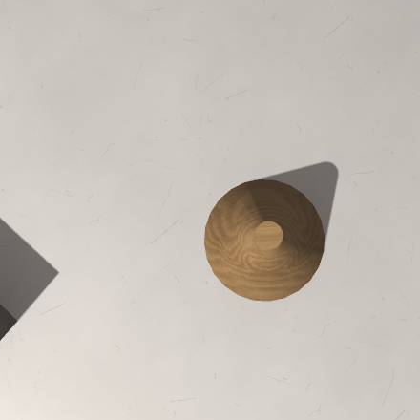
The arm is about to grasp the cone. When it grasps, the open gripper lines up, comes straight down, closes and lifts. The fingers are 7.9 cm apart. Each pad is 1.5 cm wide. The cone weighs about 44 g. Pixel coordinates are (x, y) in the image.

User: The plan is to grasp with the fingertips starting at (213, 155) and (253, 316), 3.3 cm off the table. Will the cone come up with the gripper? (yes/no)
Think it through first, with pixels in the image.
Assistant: Way in: clear.
The fingers overlap it by 1.7 cm from their tips.
They meet a corner or a slope.
That's too steep for friction to hold.
Answer: no
